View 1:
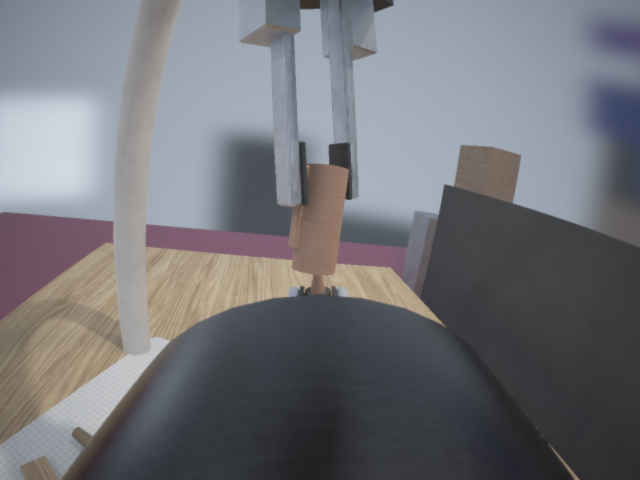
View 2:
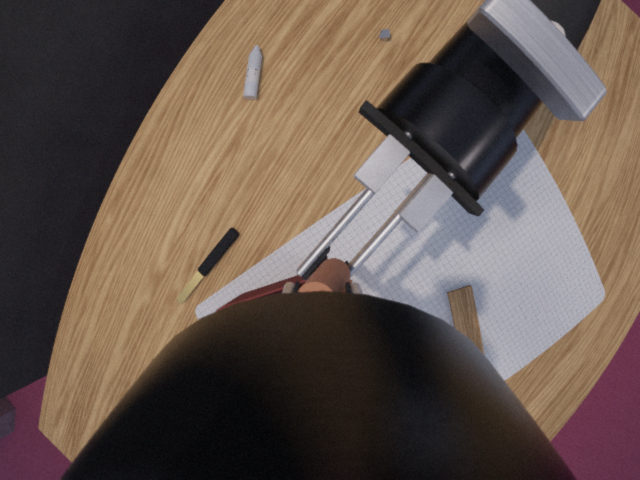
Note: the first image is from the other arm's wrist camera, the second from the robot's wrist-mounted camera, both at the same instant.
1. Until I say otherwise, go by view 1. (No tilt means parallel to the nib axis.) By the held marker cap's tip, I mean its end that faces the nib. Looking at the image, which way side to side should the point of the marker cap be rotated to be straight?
Right
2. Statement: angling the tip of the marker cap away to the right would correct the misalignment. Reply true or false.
true
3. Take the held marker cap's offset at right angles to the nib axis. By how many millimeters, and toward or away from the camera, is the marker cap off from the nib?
13.8 mm toward the camera.
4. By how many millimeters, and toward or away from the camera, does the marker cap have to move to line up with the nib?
13.8 mm away from the camera.
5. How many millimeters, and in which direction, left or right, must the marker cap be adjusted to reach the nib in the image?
2.1 mm, right
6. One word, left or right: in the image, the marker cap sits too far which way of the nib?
left
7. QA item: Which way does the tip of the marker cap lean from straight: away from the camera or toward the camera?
The tip leans 11° toward the camera.
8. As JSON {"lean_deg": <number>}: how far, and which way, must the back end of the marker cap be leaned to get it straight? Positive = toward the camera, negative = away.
{"lean_deg": 11}
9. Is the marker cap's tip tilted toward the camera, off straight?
Yes.
